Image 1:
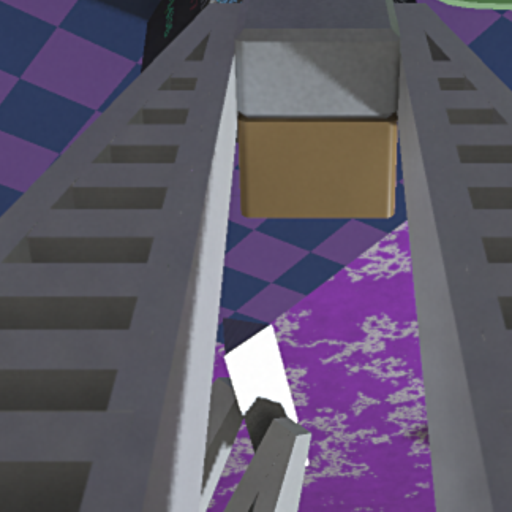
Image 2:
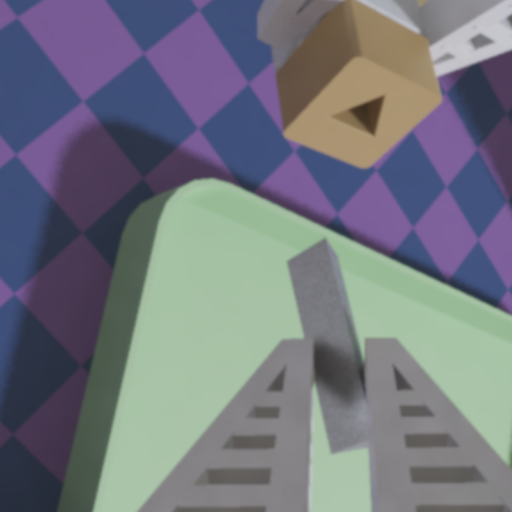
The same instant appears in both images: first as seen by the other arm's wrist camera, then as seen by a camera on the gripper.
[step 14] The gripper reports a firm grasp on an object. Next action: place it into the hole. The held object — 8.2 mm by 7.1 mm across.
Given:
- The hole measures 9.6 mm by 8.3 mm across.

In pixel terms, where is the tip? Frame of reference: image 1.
x=239, y=332

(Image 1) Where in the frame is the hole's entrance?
x=317, y=176

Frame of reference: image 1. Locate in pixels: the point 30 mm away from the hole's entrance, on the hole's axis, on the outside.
x=317, y=360

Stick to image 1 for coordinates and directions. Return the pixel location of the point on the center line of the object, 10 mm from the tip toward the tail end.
x=254, y=382

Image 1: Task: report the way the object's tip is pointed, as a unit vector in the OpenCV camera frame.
[-0.18, -0.88, -0.45]

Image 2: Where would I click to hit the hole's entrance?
x=362, y=117

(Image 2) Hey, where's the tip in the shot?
x=316, y=251

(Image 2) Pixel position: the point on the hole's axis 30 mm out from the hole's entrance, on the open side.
x=391, y=271

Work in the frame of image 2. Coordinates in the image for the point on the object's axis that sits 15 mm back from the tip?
x=339, y=347

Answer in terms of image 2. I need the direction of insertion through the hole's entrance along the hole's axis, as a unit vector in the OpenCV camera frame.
[-0.13, -0.90, 0.42]

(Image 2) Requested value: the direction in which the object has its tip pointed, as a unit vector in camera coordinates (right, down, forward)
[-0.22, -0.94, 0.25]

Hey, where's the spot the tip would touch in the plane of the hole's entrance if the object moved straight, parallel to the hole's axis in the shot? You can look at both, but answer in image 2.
x=294, y=105

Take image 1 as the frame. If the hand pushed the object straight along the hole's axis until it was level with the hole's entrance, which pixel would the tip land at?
x=233, y=163

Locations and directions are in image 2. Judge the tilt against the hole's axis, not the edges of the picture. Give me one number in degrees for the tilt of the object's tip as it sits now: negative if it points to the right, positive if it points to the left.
+4°

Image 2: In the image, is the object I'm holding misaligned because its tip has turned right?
No

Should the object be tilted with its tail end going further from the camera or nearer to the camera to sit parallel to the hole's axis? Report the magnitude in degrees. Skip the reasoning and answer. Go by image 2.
11 degrees nearer

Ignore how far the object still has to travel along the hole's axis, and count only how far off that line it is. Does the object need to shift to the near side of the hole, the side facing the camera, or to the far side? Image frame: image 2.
far

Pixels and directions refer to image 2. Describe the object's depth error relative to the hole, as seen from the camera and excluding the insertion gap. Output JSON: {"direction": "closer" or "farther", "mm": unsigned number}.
{"direction": "closer", "mm": 6}

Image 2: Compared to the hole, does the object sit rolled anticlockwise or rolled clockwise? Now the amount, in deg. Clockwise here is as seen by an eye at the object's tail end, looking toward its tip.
23 degrees anticlockwise

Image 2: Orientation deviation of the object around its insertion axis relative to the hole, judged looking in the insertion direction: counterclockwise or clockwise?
counterclockwise
